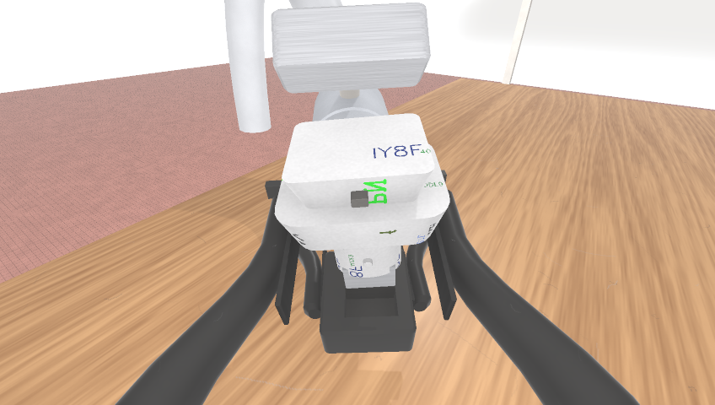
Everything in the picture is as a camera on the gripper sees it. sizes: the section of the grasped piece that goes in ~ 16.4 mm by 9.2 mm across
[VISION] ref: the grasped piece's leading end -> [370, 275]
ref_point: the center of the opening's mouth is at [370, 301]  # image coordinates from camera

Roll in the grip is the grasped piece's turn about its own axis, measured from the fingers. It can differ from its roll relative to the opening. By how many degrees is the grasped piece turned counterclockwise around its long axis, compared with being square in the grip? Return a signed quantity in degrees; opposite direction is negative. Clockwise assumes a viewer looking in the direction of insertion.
0
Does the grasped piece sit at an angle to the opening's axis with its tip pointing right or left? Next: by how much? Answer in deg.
right, 3°
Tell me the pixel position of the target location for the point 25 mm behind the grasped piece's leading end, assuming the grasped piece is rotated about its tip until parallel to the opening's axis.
[369, 226]
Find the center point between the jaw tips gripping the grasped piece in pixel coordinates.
[361, 198]
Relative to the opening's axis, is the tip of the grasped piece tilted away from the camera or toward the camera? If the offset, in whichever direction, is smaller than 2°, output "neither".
neither
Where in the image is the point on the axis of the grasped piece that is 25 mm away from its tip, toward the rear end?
[365, 227]
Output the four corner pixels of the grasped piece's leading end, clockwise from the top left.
[347, 266], [391, 263], [394, 285], [347, 288]
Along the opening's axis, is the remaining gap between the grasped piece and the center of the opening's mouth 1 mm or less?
no
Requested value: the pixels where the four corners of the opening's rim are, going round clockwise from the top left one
[344, 288], [395, 286], [398, 315], [344, 317]
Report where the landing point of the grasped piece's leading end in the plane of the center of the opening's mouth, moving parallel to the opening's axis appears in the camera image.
[370, 293]
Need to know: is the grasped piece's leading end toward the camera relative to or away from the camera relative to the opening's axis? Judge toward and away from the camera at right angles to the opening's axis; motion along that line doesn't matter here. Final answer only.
away
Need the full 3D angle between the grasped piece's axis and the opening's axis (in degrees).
3°
